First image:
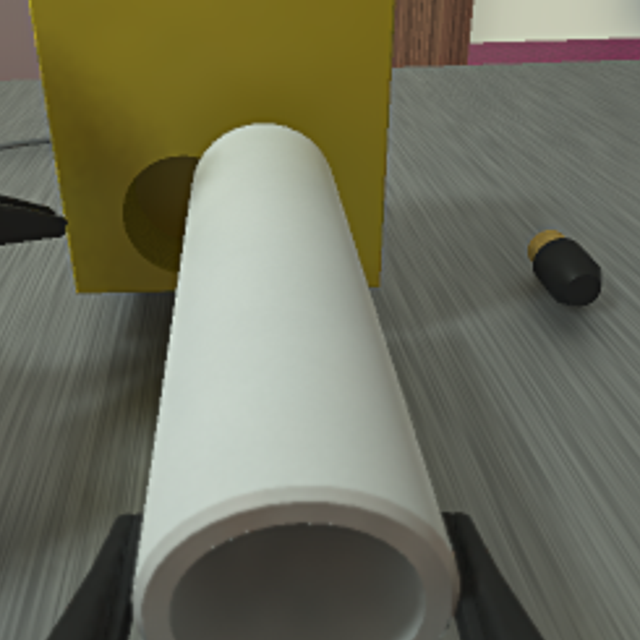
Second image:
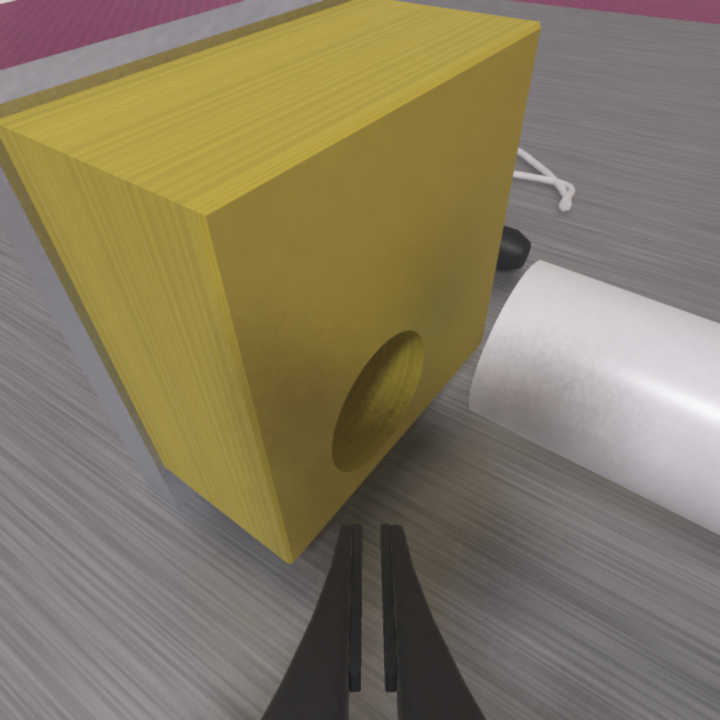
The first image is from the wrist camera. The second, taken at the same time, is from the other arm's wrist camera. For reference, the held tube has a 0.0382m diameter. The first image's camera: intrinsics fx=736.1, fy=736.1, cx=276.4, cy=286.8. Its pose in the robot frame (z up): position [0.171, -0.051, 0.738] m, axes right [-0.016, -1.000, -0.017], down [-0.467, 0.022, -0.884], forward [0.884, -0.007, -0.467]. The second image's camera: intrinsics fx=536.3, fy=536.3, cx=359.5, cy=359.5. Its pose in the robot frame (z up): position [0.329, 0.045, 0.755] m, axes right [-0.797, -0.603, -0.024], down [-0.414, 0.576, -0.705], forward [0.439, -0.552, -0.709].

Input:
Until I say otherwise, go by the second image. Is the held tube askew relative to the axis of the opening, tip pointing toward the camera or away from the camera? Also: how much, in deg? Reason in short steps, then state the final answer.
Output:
If it were straight, the held tube would be seen about 77° from end-on
It's seen about 79° from end-on
Its back end leans 79 - 77 = 2° away from the camera, so its tip points toward the camera
Answer: Toward, 2 deg
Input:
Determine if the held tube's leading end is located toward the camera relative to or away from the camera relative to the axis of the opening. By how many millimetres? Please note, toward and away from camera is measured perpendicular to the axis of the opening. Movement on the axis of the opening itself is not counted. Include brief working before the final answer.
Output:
The second image: tip at (508, 338), opening at (381, 402)
The first image: tip at (263, 193), opening at (187, 217)
Let g be the gap along the axis, d the offset away from the second image's camera, and s the offset downward in the second image
s ≈ -27.3 mm
In the second image it looks 18.8 mm out along the axis: 0.93 g + 0.37 d + 0.04 s = 18.8
In the first image it looks 18.3 mm across the axis (right is positive): 0.84 d - 0.53 s = 18.3
Solving: g = 19.6 mm, d = 4.6 mm
Answer: Away, 4.6 mm
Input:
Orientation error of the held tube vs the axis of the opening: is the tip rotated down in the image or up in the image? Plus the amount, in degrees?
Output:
0 deg
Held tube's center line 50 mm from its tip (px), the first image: (270, 282)
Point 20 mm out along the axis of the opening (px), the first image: (180, 245)
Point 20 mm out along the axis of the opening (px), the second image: (452, 441)
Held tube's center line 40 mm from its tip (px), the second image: (689, 415)
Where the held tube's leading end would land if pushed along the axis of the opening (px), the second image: (435, 306)
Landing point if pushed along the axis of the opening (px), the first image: (263, 169)
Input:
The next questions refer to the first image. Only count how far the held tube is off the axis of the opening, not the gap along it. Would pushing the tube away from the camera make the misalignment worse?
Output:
No
